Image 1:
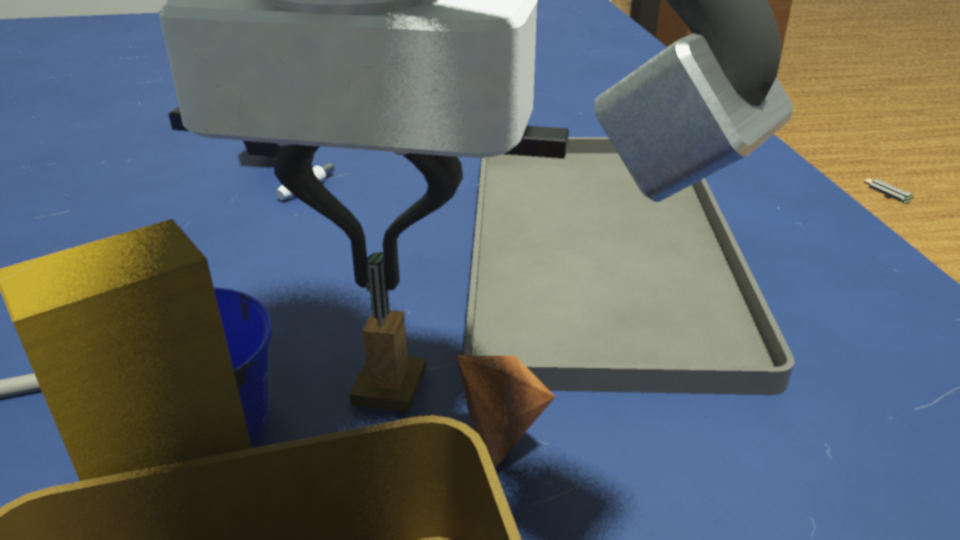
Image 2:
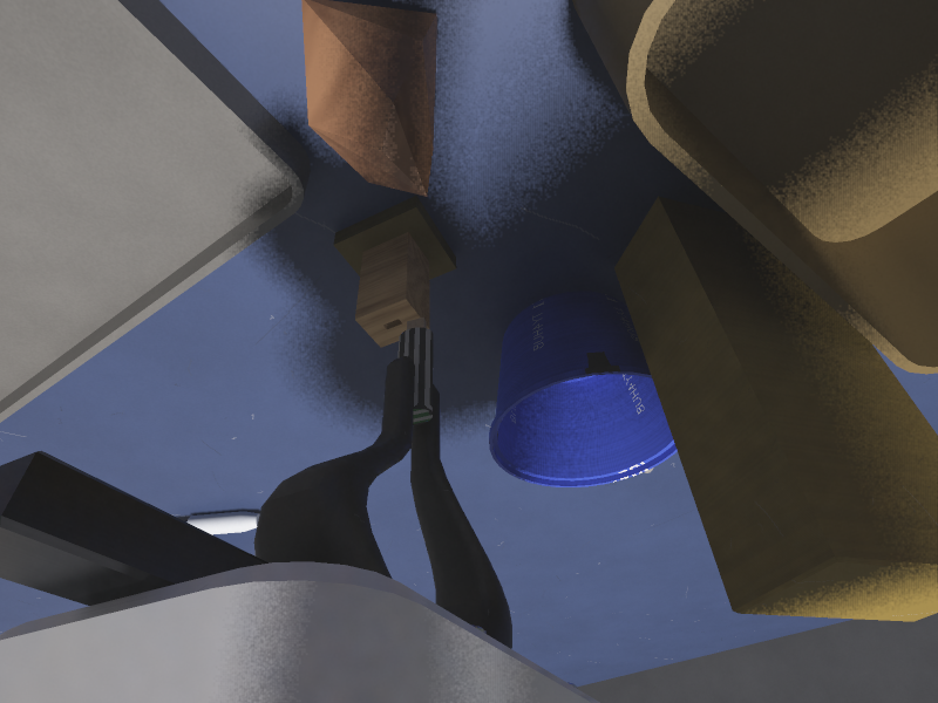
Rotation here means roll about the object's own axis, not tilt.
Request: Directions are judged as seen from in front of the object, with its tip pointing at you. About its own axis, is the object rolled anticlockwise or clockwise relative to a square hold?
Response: Anticlockwise
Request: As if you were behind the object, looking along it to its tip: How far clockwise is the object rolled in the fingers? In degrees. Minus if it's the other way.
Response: 8
